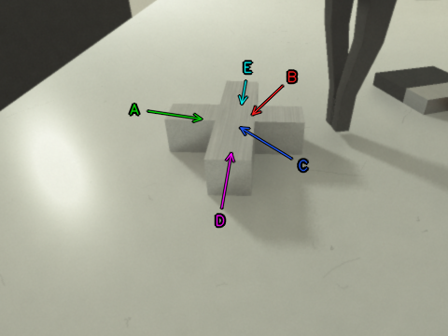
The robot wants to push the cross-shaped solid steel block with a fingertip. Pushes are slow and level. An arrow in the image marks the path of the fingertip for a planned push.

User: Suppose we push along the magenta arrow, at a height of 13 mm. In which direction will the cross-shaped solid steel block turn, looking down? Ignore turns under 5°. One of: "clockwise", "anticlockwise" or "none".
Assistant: none
